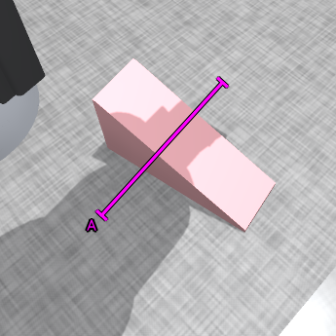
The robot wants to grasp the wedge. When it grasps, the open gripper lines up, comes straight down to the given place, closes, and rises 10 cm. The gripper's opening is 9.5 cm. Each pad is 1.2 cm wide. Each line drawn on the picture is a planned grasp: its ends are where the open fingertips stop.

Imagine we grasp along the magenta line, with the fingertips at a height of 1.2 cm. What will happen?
It's held firmly, and lifts cleanly.
